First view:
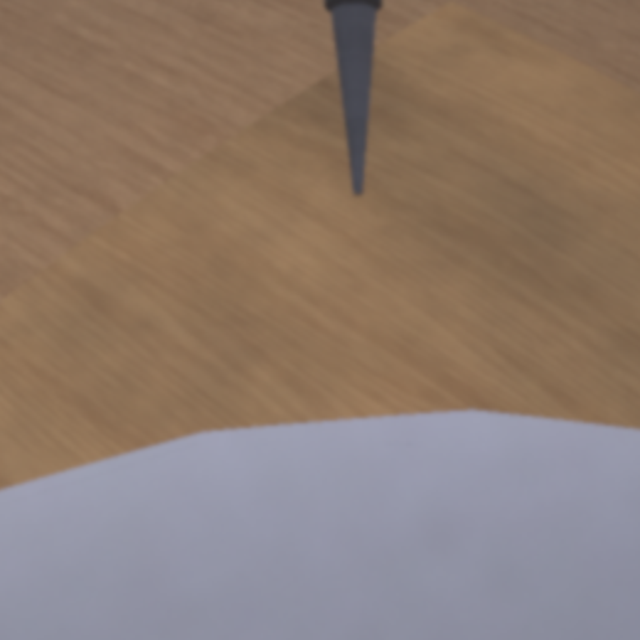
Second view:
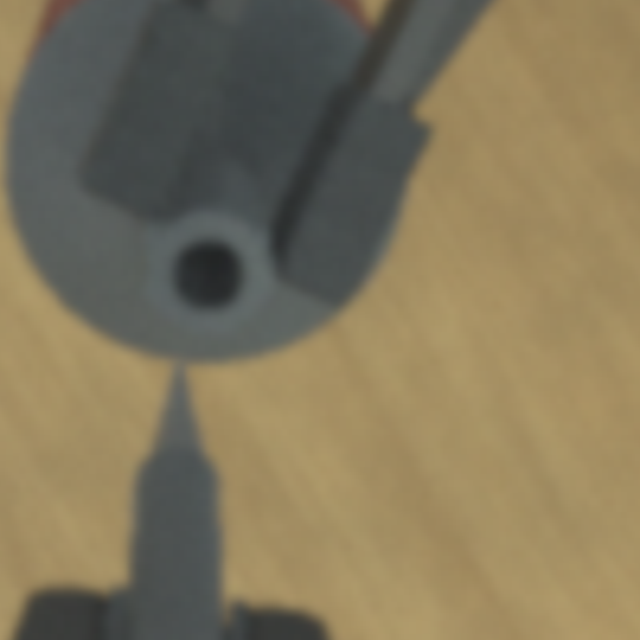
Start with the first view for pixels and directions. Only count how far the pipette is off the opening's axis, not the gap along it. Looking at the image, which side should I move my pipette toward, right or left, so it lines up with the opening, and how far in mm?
Left, 4 mm
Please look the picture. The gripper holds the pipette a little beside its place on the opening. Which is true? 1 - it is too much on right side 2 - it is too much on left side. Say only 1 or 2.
1
